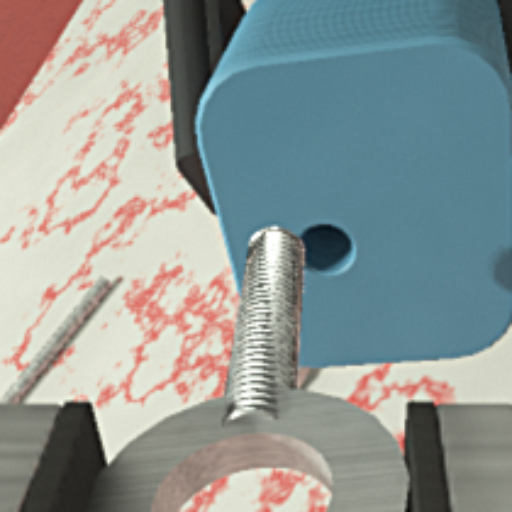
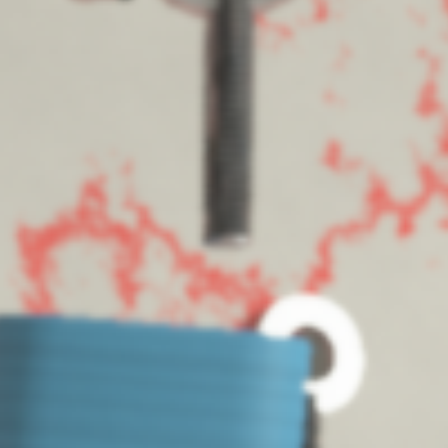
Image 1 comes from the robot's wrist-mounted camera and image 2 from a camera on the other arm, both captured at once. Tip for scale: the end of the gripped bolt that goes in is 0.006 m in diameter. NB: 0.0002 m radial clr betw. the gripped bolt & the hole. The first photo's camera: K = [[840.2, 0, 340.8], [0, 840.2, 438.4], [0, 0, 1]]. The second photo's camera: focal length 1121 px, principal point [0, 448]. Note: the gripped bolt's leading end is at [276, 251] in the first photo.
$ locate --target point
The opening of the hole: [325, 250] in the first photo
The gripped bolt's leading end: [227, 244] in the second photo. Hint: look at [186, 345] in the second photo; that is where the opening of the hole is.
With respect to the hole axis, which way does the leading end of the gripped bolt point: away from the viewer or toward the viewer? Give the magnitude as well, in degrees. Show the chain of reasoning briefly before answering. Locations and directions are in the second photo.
Leading end at [227, 244]
20 mm back along its center line: [229, 63]
If it were straight, that would be at [244, 64]
The difference has a component of 1.1 px toward the viewer
At about 3.09 px/mm, that's 1.1 / 3.09 = 0.4 mm
Its back end leans asin(0.4 / 20) = 1° that way, so its leading end points away from the viewer
=> Away, 1°
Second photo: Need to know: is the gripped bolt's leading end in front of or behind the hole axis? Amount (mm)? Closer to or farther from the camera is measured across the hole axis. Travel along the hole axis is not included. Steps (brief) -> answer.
The second photo: leading end at [227, 244], hole at [186, 345]
The first photo: leading end at [276, 251], hole at [325, 250]
Let g be the gap along the axis, d the offset away from the second photo's camera, and s the offset to the right in the second photo
s ≈ 3.5 mm
In the second photo it looks 11.4 mm out along the axis: 1.0 g - 0.09 d = 11.4
In the first photo it looks 1.1 mm out along the axis: 0.52 g + 0.83 d + 0.21 s = 1.1
Solving: g = 10.8 mm, d = -6.3 mm
=> In front, 6.3 mm
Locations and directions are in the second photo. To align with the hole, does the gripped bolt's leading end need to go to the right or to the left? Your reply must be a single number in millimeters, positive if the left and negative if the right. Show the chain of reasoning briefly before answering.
Leading end at [227, 244], hole at [186, 345]
Gap along the axis ≈ 10.9 mm
Pushed straight in, it lands at [217, 342]
Its miss has a component of 30.7 px to the right
Scale that way ≈ 8.88 px/mm
Offset = 30.7 / 8.88 = 3.5 mm
=> 3.5
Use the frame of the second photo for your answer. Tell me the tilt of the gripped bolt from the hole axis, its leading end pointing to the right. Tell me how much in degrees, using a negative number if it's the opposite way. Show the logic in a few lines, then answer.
Leading end at [227, 244]
20 mm back along its center line: [229, 63]
If it were straight, that would be at [244, 64]
The difference has a component of 15.5 px to the left
At about 9.18 px/mm, that's 15.5 / 9.18 = 1.7 mm
Its back end leans asin(1.7 / 20) = 5° that way, so its leading end points to the right
=> 5
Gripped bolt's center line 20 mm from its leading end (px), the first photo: [263, 369]
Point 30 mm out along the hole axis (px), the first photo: [294, 421]
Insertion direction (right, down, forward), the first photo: [0.08, -0.68, 0.73]
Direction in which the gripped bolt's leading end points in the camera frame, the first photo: [0.00, -0.67, 0.74]
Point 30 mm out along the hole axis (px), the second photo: [211, 89]
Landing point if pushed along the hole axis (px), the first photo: [290, 201]
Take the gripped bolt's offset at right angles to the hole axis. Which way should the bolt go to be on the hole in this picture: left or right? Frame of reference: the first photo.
right
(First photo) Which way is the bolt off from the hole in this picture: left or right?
left
